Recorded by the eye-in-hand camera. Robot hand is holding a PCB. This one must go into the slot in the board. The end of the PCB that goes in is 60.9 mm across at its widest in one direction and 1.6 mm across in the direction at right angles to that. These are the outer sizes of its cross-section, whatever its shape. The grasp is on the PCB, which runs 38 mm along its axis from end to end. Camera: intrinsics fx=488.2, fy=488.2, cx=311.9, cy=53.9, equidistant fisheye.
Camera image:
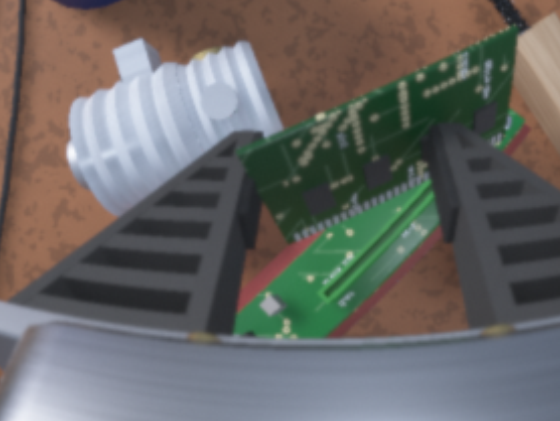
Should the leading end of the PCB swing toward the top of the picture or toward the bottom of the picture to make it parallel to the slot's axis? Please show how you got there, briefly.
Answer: Leading end at (401, 190)
30 mm back along its center line: (392, 113)
If it were straight, that would be at (393, 162)
The difference has a component of 51.6 px toward the top of the picture
At about 4.96 px/mm, that's 51.6 / 4.96 = 10.4 mm
Its rear end leans asin(10.4 / 30) = 20° that way, so its leading end points toward the bottom of the picture
Answer: up

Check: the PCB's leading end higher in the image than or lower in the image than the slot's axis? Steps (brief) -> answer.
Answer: Leading end at (401, 190), slot at (404, 216)
Gap along the axis ≈ 15.0 mm
Pushed straight in, it lands at (404, 200)
Its miss has a component of 15.8 px toward the top of the picture
Scale that way ≈ 3.57 px/mm
Offset = 15.8 / 3.57 = 4.4 mm
Answer: higher

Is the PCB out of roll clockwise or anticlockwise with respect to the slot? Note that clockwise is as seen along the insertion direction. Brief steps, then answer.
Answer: Across its leading end, its midline runs from (291, 241) to (499, 139)
Matched to the slot, that would run from (310, 270) to (476, 118)
So it's rolled about 18° clockwise
Answer: clockwise

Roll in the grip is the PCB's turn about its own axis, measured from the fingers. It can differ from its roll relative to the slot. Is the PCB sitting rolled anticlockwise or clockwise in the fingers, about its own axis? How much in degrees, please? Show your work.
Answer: Across its leading end, its midline runs from (291, 241) to (499, 139)
Square in the fingers, that would run from (284, 202) to (518, 173)
So it's rolled about 23° anticlockwise
Answer: anticlockwise, 23 degrees
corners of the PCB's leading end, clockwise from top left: (290, 238), (498, 137), (501, 141), (292, 244)
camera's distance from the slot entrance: 13.6 cm
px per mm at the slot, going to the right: 3.7
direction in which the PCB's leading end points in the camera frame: [0.20, 0.72, 0.66]
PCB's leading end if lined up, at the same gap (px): (402, 208)
